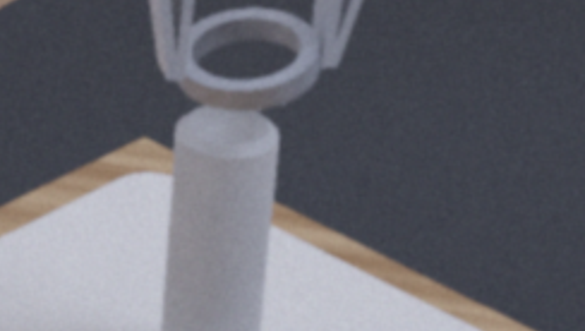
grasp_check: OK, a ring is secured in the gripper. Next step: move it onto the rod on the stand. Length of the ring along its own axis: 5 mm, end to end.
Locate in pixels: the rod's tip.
[228, 124]

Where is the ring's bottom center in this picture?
[248, 70]

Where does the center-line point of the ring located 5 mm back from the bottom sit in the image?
[246, 49]

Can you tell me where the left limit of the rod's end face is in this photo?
[186, 120]

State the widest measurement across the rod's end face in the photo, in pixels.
83 px

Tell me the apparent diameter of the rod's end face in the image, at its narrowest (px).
40 px

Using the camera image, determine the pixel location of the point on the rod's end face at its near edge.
[226, 144]

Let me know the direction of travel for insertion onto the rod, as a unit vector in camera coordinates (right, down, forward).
[-0.04, 0.89, 0.46]

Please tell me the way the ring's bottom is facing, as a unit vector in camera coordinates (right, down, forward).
[0.12, 0.83, 0.55]

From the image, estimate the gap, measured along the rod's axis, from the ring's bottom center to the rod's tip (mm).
11.8 mm

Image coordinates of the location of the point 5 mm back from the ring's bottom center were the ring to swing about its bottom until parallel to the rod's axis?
[250, 48]

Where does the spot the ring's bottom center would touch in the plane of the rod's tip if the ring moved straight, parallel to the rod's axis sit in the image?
[243, 122]

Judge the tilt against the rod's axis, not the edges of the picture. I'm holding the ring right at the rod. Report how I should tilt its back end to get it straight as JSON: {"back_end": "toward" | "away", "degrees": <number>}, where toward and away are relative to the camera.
{"back_end": "away", "degrees": 7}

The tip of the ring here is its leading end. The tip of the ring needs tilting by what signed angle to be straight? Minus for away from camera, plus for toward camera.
+7°

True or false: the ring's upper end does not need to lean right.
false

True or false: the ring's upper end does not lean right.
true

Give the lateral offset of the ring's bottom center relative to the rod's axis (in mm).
3.4 mm
